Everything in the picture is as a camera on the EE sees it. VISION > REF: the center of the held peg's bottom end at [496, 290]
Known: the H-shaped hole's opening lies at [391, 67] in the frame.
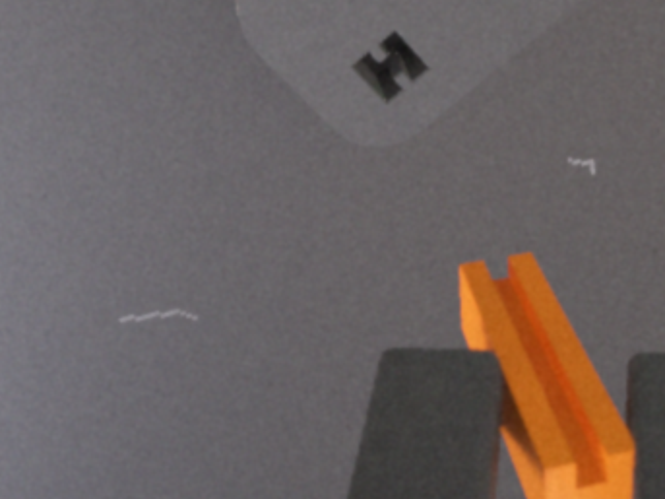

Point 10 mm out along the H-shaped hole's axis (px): [404, 96]
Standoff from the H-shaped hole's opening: 55.6 mm
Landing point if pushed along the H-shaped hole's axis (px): [395, 69]
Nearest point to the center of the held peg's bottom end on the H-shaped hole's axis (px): [491, 288]
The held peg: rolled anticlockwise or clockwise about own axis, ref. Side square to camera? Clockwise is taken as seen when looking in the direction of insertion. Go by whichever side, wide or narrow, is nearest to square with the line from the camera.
Clockwise
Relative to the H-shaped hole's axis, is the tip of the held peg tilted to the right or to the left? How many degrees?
0 degrees
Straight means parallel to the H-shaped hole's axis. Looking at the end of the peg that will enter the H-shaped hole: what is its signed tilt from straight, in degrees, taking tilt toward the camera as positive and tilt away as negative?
-3°
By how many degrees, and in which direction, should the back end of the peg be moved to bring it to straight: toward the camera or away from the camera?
3°, away from the camera
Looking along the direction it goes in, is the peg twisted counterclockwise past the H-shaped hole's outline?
No.
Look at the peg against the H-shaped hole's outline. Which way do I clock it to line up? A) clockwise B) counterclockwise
B
